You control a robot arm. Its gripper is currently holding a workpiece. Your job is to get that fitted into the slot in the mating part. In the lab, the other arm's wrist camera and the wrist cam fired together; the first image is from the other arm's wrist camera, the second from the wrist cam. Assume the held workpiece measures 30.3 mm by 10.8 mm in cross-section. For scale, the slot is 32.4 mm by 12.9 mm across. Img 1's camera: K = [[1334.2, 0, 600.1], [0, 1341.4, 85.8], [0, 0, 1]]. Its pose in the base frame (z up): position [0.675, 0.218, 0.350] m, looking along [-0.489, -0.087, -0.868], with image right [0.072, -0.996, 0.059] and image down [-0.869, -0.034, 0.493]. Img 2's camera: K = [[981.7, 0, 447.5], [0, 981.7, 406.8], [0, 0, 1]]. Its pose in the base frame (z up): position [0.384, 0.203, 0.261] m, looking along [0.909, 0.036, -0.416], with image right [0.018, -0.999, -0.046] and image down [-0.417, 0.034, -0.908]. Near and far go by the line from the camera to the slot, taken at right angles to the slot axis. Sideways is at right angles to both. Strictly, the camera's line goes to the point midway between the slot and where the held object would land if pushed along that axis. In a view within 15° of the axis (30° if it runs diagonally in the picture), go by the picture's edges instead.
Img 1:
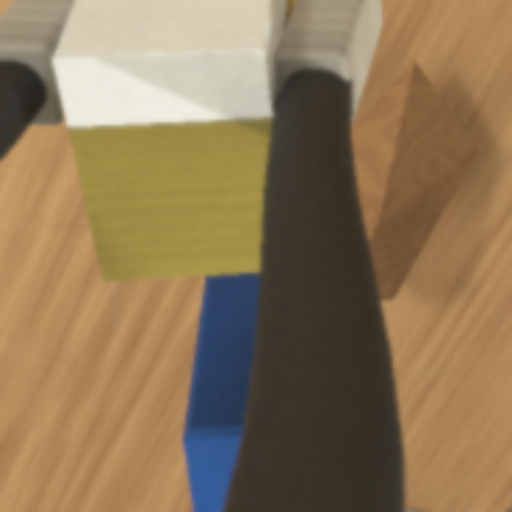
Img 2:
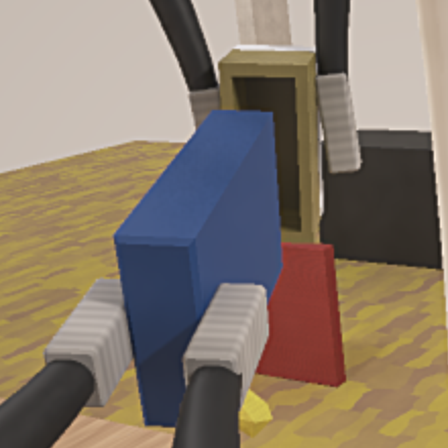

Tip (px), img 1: (243, 328)
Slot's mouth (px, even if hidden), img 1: (217, 162)
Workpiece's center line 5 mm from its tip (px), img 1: (245, 356)
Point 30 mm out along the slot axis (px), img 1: (248, 362)
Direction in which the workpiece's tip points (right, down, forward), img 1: [0.10, -0.79, -0.61]
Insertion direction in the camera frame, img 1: [0.03, -0.84, -0.55]
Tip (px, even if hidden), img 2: (250, 190)
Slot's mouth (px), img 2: (267, 156)
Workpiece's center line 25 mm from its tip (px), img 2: (220, 243)
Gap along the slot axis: 25 mm
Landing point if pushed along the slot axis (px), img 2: (267, 157)
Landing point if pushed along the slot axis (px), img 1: (217, 160)

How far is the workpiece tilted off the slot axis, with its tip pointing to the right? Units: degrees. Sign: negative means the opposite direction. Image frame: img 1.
2

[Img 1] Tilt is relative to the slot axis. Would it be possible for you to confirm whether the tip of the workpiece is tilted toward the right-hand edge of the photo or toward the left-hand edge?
It is tilted toward the right-hand edge.

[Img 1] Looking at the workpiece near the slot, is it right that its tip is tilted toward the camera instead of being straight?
Yes

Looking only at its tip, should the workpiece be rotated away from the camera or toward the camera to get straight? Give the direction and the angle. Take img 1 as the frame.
Away from the camera, 6°

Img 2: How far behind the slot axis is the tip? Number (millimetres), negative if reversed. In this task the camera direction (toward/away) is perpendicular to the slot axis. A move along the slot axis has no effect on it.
0
